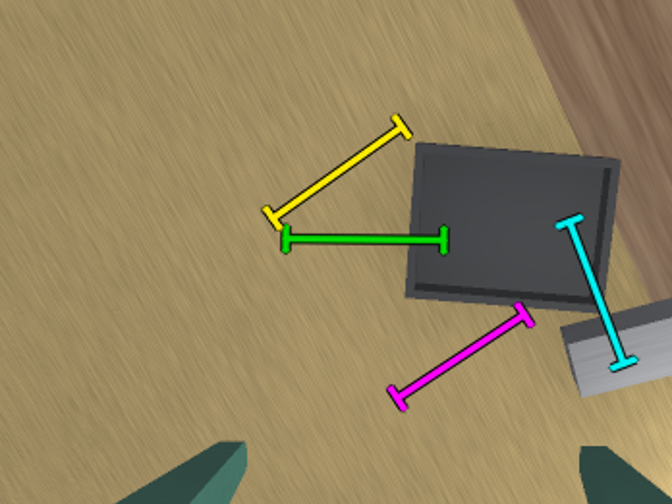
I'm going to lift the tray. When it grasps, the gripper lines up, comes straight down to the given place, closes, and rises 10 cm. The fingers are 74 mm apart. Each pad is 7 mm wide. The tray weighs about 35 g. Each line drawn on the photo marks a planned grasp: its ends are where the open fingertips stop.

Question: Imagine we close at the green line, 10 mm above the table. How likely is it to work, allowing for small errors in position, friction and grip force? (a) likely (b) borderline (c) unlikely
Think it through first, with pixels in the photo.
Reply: Open fingertips: [285, 238] and [443, 240]
Way in: clear.
The fingers overlap it by 9 mm from their tips.
Width at the pads: 4 mm
Once gripped, the pads press on it head-on.
Weight: about 35 g
Center of mass: [509, 226], 45 mm horizontally from the middle of where it's gripped
The pads can hold that.
Answer: a
